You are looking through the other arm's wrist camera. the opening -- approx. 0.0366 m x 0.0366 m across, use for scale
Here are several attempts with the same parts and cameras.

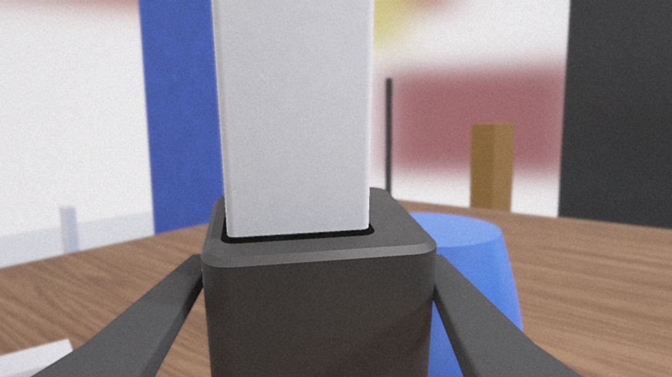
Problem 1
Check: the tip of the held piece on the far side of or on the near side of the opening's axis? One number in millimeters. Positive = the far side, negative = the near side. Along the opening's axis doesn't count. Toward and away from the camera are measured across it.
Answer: 0.0
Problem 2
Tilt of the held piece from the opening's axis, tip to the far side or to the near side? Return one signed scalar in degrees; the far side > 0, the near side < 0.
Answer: 0.0
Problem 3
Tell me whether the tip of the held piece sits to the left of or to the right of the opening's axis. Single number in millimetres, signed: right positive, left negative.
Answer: 0.0

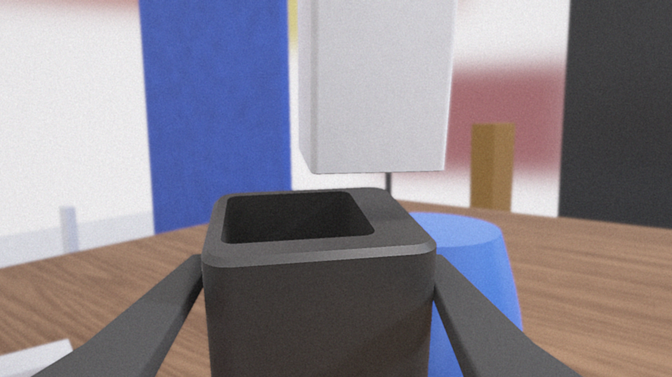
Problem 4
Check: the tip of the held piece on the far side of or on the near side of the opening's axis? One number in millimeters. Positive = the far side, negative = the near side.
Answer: 6.7
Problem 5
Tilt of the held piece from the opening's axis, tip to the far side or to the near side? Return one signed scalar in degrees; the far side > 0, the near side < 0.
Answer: -0.6
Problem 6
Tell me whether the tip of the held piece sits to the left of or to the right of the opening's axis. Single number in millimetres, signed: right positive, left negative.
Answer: 19.0

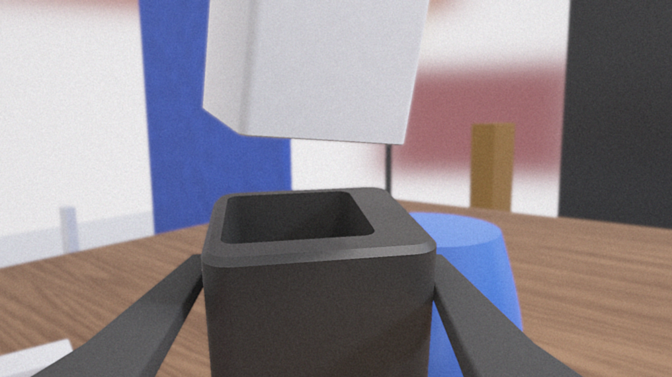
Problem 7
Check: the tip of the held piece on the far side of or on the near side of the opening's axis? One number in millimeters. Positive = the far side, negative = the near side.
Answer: -19.9
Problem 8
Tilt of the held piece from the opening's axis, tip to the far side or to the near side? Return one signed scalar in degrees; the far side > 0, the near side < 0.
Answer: -1.0
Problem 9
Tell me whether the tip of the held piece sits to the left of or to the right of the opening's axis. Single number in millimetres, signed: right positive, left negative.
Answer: 1.1

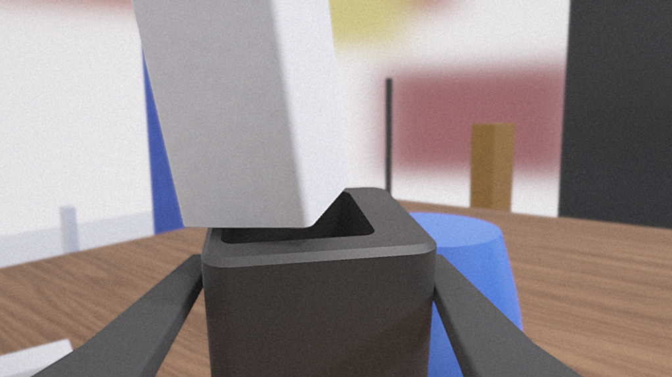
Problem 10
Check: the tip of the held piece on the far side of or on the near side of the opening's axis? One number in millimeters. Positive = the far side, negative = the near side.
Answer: -1.7
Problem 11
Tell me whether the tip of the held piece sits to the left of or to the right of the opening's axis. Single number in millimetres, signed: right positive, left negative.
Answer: -5.5

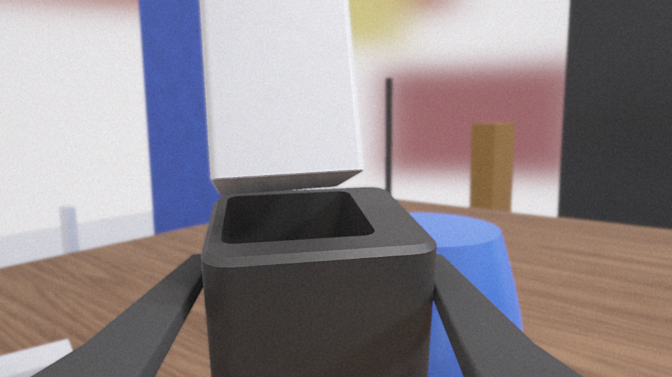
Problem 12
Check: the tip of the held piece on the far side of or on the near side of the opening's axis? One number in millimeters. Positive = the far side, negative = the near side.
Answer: -5.9
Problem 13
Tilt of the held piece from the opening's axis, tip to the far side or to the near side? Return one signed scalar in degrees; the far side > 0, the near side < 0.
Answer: -22.4
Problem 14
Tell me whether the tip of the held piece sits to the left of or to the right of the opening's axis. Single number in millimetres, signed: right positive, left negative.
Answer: -2.3

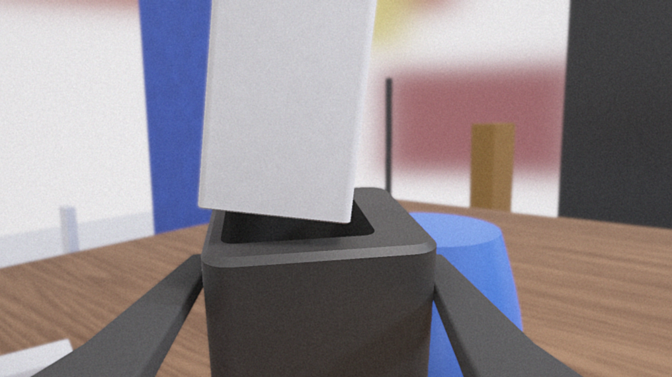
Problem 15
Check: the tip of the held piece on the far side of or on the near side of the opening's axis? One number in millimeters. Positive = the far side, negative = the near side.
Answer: -6.0
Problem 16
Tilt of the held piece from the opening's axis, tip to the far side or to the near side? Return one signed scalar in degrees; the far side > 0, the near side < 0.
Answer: -6.8
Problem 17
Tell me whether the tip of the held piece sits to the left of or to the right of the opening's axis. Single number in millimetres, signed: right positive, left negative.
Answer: -3.3

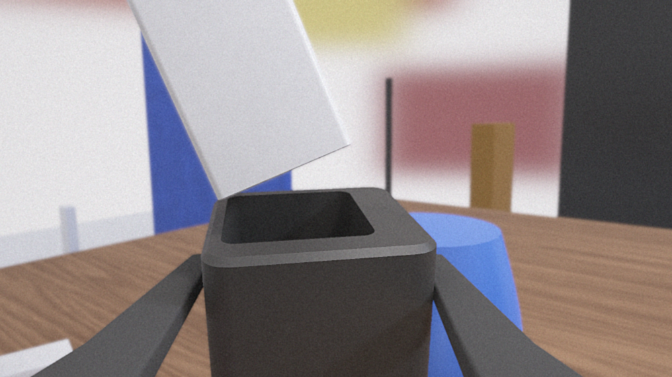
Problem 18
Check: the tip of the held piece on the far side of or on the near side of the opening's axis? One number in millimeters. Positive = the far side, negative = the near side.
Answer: 1.4
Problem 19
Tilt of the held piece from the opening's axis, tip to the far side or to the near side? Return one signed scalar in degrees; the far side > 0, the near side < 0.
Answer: -11.1
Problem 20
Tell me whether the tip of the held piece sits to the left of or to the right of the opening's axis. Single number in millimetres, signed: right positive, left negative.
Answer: -1.9

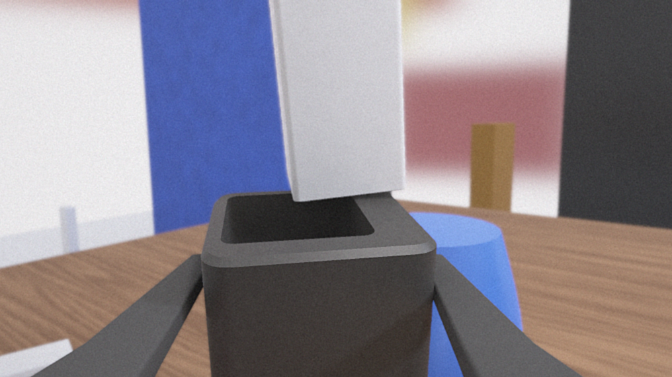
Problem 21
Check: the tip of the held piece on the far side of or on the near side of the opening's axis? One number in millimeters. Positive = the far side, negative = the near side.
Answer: 27.1
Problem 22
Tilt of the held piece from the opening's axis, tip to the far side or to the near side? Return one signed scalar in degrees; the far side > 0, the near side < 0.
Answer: 0.9
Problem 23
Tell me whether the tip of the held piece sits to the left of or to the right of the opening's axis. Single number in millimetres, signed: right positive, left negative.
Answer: 14.0
